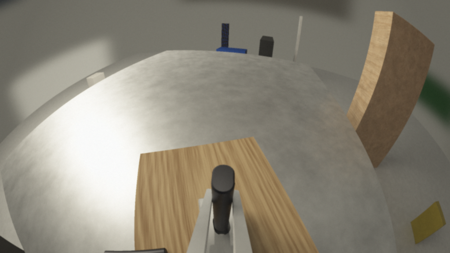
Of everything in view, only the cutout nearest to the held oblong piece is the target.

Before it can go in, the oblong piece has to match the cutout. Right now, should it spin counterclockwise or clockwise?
counterclockwise
